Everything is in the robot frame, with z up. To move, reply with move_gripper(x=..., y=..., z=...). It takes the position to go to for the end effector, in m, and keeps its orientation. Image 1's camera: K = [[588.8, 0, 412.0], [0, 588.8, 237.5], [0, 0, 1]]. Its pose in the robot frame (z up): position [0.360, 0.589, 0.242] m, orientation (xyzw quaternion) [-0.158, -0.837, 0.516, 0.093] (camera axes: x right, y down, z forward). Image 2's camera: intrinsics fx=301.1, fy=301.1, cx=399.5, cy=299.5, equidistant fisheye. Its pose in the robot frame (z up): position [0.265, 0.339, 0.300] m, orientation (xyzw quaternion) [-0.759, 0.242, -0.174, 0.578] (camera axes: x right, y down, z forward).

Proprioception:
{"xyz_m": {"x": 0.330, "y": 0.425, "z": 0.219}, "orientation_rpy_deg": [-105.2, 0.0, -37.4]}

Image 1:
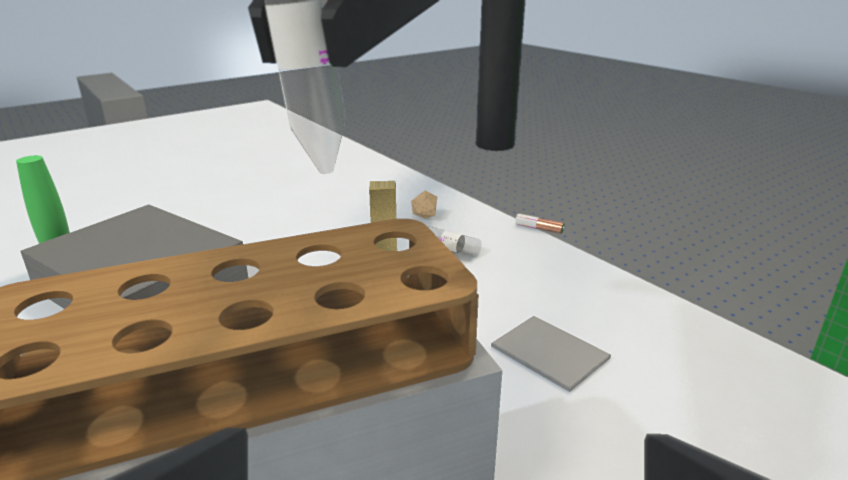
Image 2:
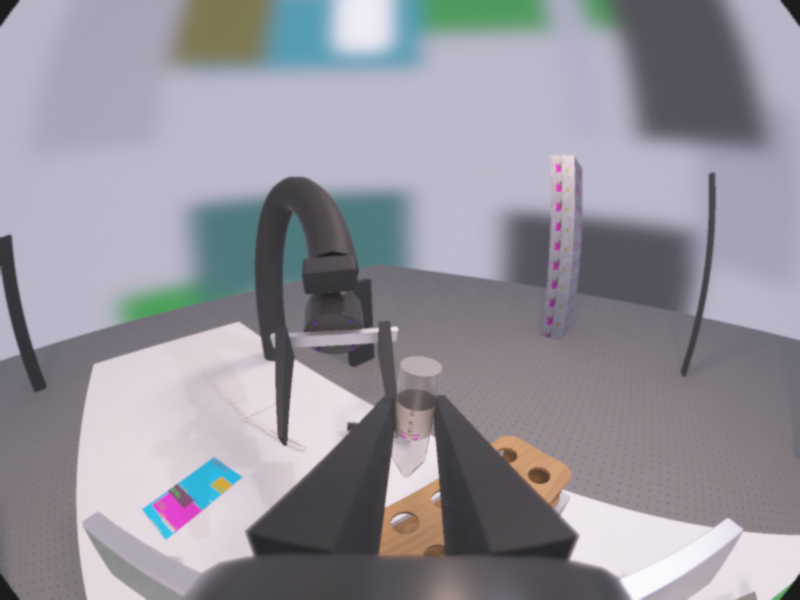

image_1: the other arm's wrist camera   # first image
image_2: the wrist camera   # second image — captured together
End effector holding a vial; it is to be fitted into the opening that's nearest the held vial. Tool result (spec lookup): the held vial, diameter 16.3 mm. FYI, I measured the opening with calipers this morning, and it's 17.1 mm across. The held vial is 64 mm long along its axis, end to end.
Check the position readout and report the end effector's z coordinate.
0.219

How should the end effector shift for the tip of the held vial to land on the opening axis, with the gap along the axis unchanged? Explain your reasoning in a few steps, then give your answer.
Now at {"x": 0.330, "y": 0.425, "z": 0.219}
Move by {"x": -0.001, "y": -0.001, "z": 0.000}
x: 0.330 - 0.001 = 0.329
y: 0.425 - 0.001 = 0.424
z: 0.219 + 0.000 = 0.219
Answer: move_gripper(x=0.329, y=0.424, z=0.219)
